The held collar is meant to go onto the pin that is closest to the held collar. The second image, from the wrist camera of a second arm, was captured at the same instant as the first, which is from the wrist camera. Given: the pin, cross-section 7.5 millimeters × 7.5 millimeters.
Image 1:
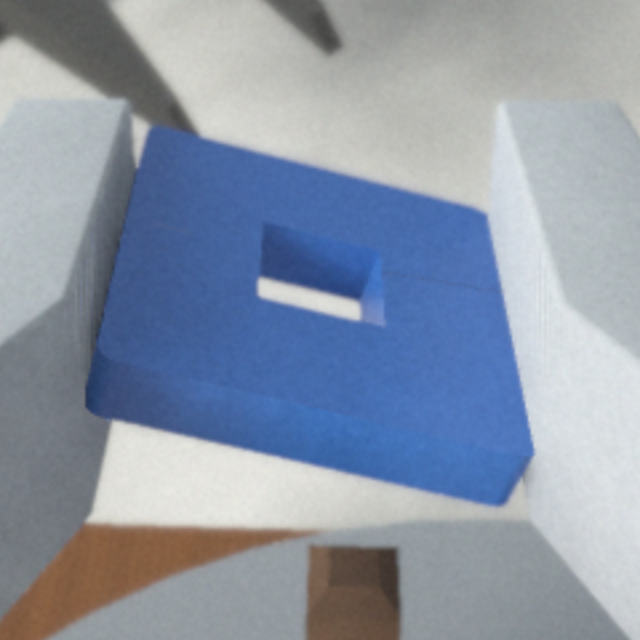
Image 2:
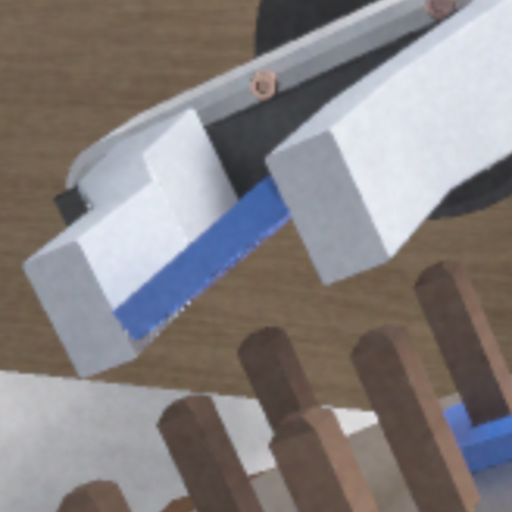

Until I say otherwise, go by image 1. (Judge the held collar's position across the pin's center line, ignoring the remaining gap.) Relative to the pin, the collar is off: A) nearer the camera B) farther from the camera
B
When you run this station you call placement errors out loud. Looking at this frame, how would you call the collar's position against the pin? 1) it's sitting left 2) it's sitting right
1
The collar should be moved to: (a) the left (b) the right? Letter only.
b
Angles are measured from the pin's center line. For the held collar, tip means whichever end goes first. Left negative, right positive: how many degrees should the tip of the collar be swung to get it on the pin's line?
16°
